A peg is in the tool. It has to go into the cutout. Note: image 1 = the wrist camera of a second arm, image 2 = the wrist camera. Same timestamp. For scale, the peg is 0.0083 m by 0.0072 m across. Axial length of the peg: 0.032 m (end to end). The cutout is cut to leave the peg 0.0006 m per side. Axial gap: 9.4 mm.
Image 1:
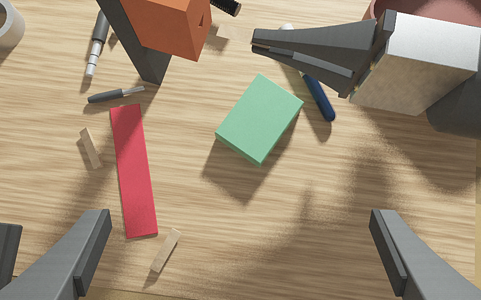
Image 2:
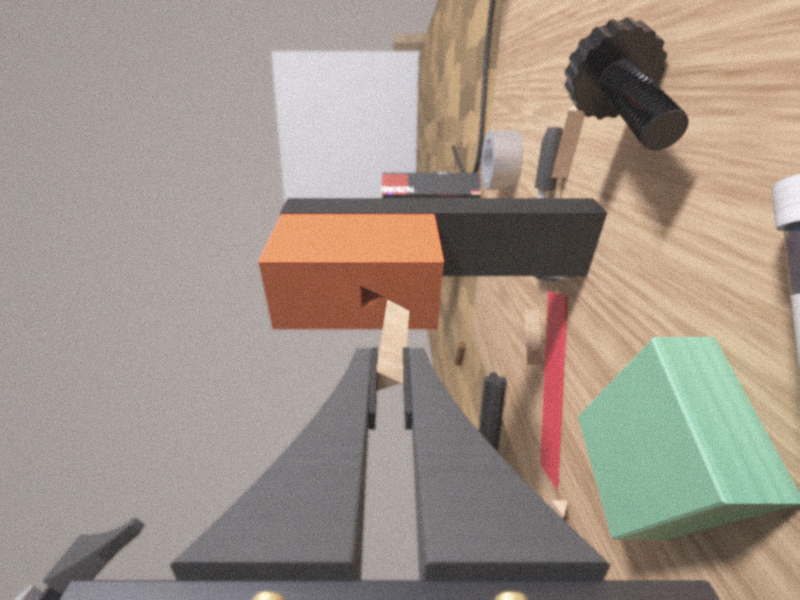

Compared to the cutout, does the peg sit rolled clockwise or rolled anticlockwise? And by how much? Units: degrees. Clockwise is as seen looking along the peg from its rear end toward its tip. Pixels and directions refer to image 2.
0.0°

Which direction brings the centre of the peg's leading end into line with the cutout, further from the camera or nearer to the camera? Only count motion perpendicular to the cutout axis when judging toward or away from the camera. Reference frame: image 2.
further

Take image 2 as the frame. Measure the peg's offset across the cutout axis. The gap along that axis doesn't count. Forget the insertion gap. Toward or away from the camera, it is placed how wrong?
Too much toward the camera

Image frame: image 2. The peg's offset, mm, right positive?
9.0 mm

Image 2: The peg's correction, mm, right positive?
-9.0 mm

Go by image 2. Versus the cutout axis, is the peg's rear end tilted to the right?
no

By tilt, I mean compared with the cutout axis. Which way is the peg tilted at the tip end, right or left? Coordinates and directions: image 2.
Right
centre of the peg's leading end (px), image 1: [218, 31]
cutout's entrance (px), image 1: [201, 21]
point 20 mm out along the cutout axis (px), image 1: [234, 31]
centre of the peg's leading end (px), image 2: [394, 309]
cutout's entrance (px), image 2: [368, 297]
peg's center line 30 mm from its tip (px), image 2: [386, 376]
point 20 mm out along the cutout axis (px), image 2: [366, 334]
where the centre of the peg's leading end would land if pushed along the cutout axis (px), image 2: [394, 293]
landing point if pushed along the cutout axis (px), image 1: [203, 27]

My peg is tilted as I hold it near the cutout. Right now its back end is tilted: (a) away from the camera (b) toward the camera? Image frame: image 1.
b
